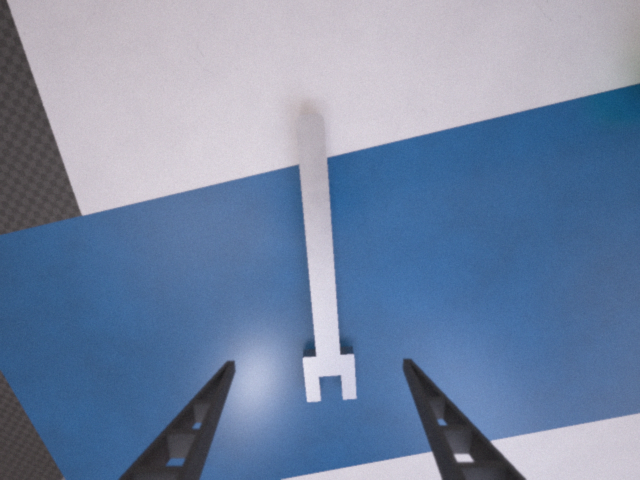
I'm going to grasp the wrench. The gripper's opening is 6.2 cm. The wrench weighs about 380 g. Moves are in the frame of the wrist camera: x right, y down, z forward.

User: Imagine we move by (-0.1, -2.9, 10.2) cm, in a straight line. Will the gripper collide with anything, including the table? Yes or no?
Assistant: No

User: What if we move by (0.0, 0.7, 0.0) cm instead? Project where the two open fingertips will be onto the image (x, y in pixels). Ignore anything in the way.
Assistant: (235, 383) and (402, 381)

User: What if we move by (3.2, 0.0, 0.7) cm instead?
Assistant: (322, 358) and (480, 356)

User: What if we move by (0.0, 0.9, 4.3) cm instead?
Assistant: (258, 349) and (380, 347)

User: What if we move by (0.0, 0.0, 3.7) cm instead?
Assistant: (255, 335) and (382, 334)
